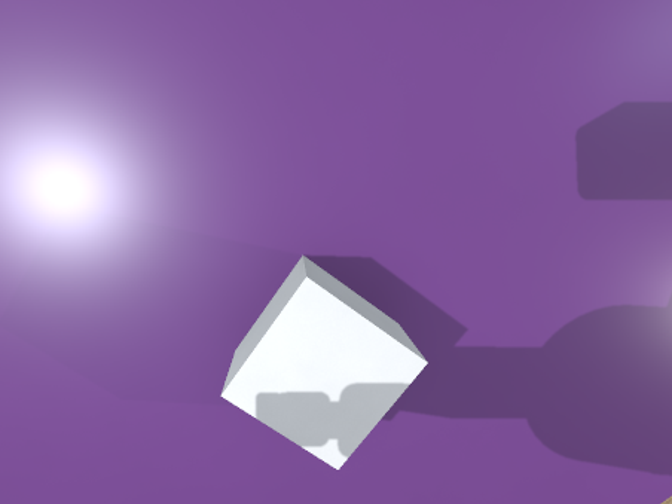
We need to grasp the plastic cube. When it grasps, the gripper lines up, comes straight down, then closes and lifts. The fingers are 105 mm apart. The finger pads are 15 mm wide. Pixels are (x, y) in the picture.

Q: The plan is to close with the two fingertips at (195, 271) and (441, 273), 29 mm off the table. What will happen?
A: It slips out as the fingers close.
